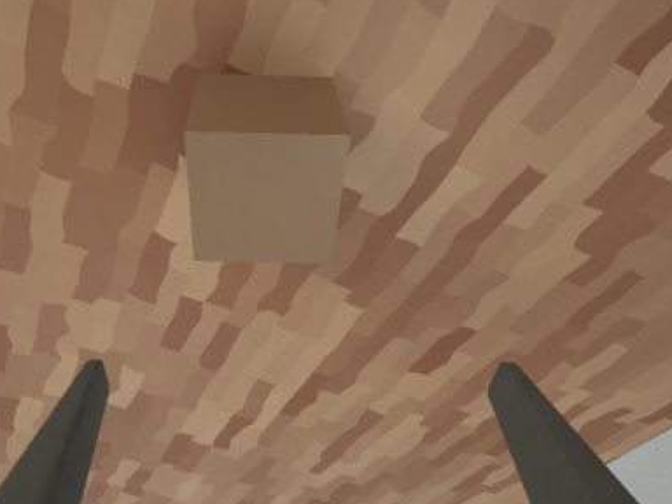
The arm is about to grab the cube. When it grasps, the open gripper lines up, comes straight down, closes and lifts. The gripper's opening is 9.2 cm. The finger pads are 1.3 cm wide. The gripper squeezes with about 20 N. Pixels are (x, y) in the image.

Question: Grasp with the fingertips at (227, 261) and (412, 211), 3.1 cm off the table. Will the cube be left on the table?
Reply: Yes
